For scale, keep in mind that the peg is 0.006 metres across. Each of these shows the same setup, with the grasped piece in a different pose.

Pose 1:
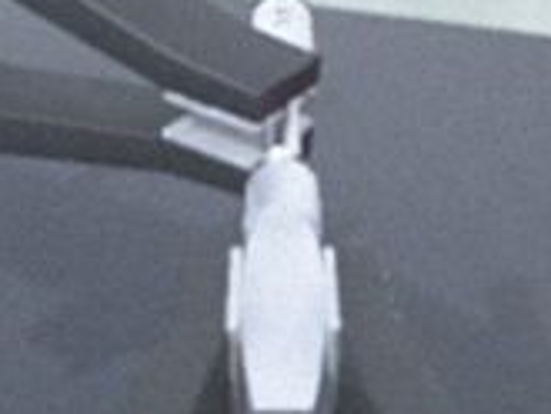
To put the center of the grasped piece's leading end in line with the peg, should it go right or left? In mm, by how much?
0.0 mm
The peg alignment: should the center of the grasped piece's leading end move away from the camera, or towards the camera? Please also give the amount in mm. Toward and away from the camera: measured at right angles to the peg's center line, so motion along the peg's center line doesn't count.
0.0 mm
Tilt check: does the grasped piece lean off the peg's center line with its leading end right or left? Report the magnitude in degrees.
0 degrees
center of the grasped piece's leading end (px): (282, 190)
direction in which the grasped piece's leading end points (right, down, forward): [0.00, -0.50, 0.87]

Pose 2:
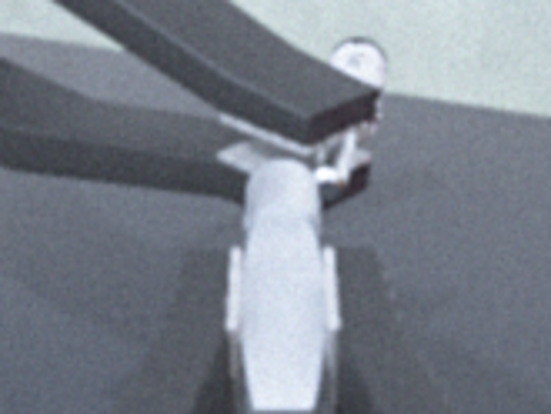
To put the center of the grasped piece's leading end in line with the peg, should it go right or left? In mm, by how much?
right, 7.1 mm
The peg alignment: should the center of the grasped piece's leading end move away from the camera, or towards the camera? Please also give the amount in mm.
away, 0.1 mm
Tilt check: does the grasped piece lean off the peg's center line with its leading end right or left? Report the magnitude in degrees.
left, 9 degrees
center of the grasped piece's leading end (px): (282, 190)
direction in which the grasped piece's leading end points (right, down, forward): [0.00, -0.50, 0.87]
